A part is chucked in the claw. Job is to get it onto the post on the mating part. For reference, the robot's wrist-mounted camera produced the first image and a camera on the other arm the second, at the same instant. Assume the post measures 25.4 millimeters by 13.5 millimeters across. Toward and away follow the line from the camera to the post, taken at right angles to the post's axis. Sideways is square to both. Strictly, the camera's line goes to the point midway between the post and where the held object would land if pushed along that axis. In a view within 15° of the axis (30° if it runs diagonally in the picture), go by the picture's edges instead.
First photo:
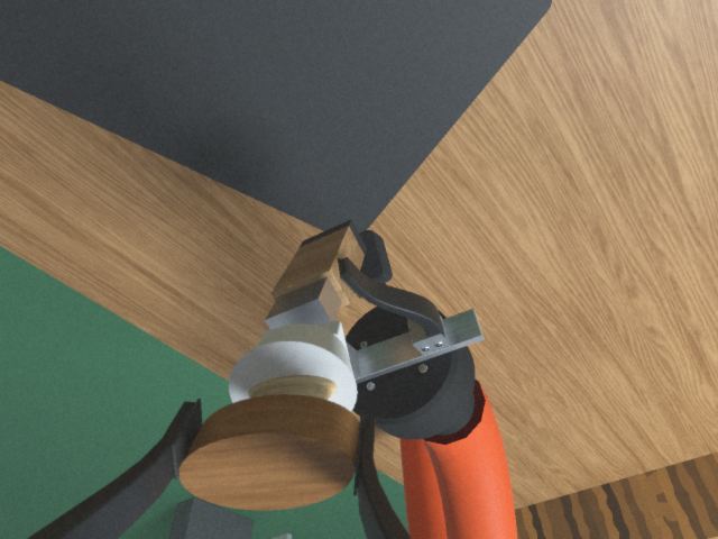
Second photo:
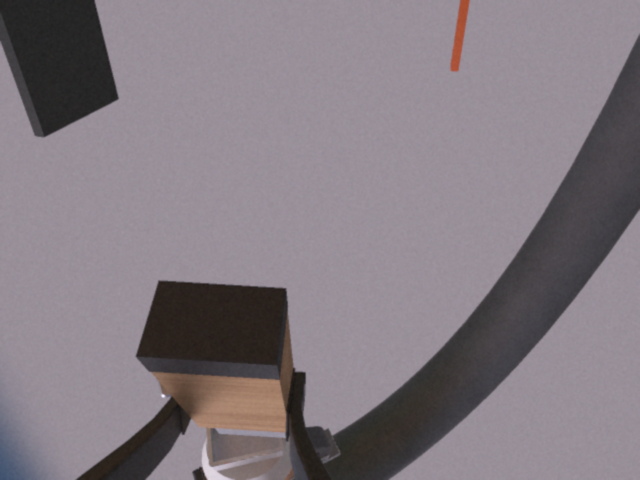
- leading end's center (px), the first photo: (307, 345)
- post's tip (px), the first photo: (299, 323)
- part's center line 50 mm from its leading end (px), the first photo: (276, 438)
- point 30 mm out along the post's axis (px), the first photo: (279, 365)
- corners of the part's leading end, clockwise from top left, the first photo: (263, 329), (340, 320), (350, 361), (275, 369)
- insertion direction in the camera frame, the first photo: [0.11, -0.40, 0.91]
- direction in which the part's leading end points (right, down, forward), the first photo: [0.07, -0.41, 0.91]
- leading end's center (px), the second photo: (244, 435)
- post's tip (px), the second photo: (255, 417)
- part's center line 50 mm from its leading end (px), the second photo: (253, 459)
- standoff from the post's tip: 14.4 mm
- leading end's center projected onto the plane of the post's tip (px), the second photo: (239, 427)
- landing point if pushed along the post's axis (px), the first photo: (314, 326)
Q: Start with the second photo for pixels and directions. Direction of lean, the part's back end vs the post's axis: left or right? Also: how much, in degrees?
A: left, 2°
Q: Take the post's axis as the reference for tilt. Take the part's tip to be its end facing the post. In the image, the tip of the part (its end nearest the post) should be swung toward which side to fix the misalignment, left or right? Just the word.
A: left
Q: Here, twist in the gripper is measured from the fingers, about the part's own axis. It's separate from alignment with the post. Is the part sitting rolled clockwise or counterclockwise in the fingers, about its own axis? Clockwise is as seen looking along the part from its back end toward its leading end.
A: counterclockwise
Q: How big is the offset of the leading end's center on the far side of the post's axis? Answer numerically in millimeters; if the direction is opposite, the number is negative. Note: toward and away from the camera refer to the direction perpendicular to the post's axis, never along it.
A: -0.3
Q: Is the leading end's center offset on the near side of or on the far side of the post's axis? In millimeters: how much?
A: near side, 0.3 mm
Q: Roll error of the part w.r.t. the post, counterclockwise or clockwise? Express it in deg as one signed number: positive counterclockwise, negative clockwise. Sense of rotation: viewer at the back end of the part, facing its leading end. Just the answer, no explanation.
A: -16
